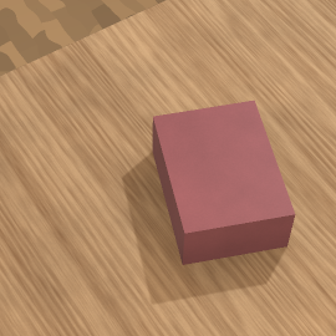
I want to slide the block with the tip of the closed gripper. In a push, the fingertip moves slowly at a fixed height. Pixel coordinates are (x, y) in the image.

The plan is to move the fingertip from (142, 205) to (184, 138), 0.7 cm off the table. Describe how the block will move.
It slides, and turns clockwise by about 30° (seen from above).
